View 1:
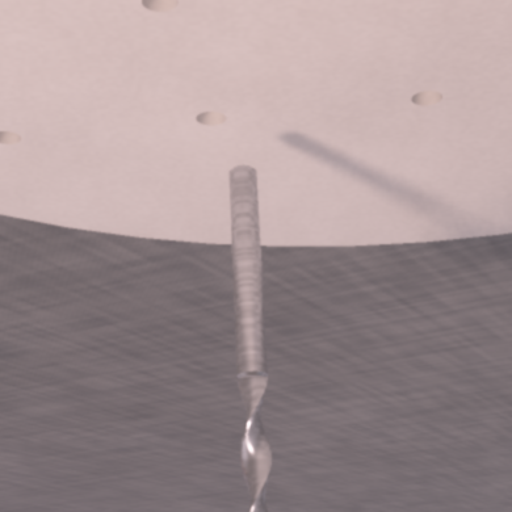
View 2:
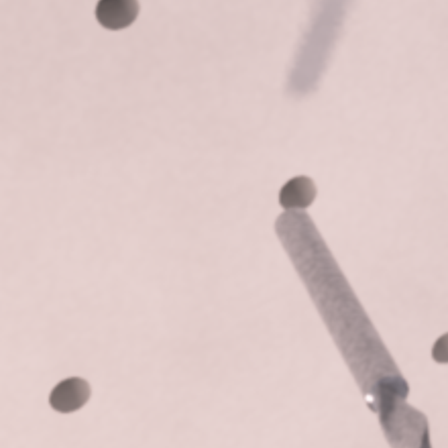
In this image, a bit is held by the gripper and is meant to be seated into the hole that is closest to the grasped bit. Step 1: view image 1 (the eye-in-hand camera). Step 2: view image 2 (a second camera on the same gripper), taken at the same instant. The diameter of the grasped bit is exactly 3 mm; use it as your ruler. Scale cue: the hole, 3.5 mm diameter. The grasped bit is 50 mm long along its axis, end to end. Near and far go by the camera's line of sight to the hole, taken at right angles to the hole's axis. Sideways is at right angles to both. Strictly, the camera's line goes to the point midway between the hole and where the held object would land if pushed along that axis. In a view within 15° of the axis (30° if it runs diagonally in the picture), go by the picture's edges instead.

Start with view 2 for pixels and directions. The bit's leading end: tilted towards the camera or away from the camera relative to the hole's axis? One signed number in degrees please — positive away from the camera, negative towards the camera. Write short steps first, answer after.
If it were straight, the bit would be seen about 38° from end-on
It's seen about 36° from end-on
Its tail end leans 38 - 36 = 2° towards the camera, so its leading end points away from the camera
=> 2
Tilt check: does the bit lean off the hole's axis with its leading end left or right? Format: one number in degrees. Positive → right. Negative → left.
1
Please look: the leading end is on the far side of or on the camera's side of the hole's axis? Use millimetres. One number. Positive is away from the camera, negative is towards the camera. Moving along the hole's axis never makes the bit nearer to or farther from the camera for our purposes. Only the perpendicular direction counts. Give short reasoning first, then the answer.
View 2: leading end at (291, 222), hole at (298, 193)
View 1: leading end at (242, 169), hole at (211, 118)
Let g be the gap along the axis, d the offset away from view 2's camera, and s the offset to the right in view 2
s ≈ -1.6 mm
In view 2 it looks 1.5 mm out along the axis: 0.6 g + 0.8 d + 0.01 s = 1.5
In view 1 it looks 5.6 mm out along the axis: 0.89 g + 0.01 d + 0.46 s = 5.6
Solving: g = 7.2 mm, d = -3.5 mm
=> -3.5
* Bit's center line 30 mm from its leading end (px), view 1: (256, 456)
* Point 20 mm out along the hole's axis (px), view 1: (211, 288)
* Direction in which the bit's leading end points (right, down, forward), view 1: [-0.05, -0.86, 0.51]
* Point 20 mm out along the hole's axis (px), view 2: (386, 332)
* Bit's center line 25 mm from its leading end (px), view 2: (401, 419)
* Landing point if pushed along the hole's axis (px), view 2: (263, 176)
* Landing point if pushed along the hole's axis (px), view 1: (241, 111)
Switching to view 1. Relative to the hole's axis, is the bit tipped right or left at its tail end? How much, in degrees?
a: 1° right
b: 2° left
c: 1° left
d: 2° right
d
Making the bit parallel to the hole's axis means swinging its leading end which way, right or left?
Right
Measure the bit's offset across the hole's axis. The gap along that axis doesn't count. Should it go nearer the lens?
No
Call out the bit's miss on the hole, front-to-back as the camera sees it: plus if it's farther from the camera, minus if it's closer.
-1.7 mm
